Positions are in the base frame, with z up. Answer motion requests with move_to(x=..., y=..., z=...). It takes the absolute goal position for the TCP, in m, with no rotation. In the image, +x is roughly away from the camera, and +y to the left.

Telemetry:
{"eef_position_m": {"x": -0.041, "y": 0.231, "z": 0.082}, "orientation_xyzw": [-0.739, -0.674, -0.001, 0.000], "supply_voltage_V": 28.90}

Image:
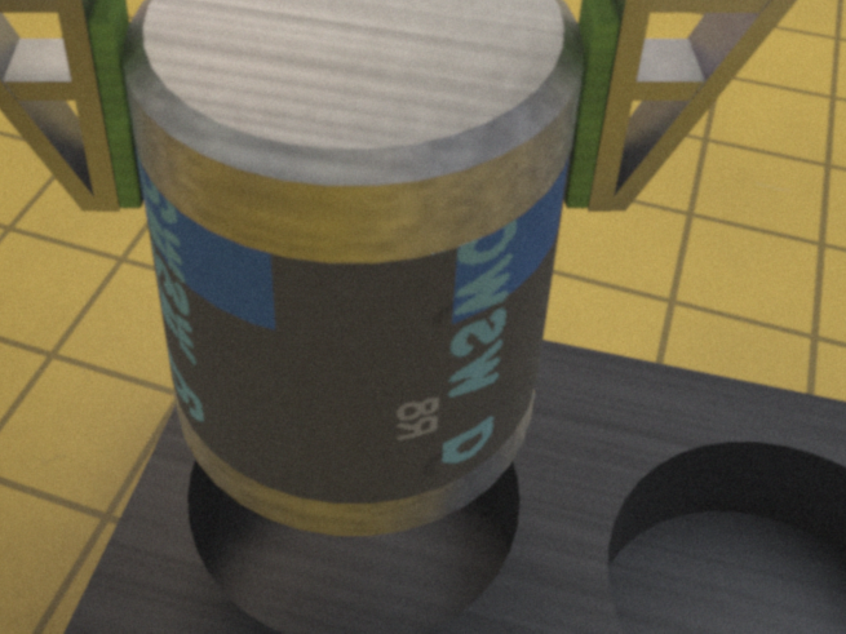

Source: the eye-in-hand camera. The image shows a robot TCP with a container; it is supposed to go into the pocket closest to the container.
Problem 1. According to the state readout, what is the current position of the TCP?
{"x": -0.041, "y": 0.231, "z": 0.082}
